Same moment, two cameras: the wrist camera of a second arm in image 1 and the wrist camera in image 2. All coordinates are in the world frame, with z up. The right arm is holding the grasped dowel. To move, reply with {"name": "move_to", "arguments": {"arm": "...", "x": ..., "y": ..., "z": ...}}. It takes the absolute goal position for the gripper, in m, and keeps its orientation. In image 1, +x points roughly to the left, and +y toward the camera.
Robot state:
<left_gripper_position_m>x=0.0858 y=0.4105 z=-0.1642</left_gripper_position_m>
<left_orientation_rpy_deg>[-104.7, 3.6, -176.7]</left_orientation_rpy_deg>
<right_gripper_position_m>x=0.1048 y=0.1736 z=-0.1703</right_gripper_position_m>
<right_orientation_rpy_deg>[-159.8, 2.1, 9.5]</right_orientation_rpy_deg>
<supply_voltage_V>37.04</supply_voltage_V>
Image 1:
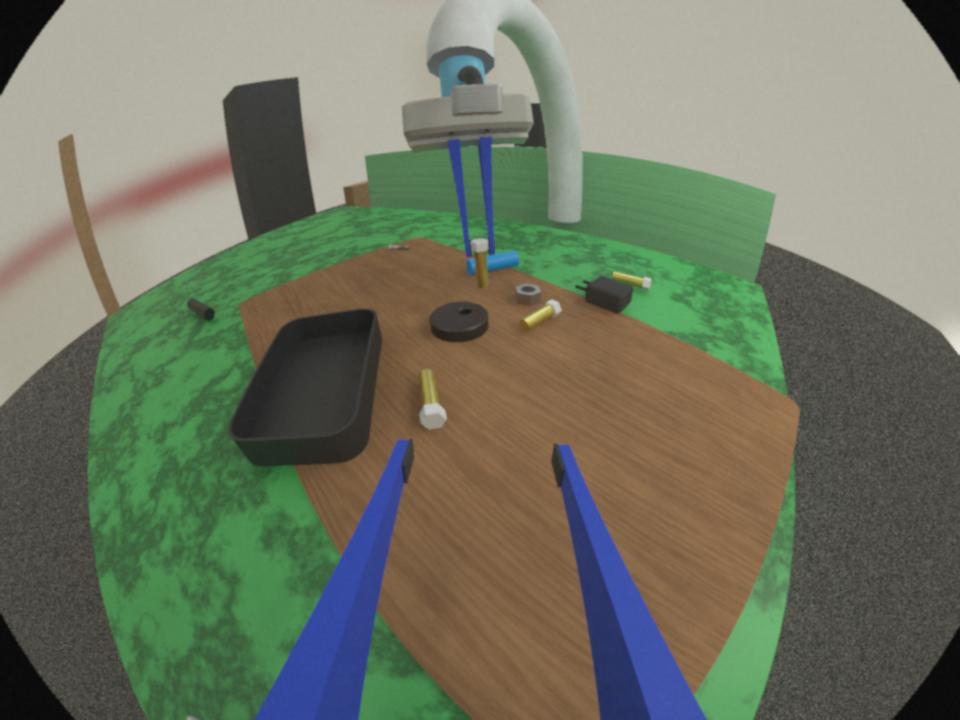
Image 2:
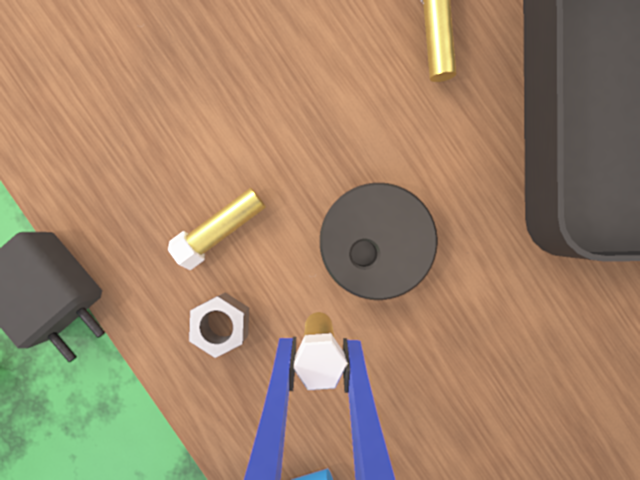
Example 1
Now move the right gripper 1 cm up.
{"name": "move_to", "arguments": {"arm": "right", "x": 0.1048, "y": 0.1736, "z": -0.1603}}
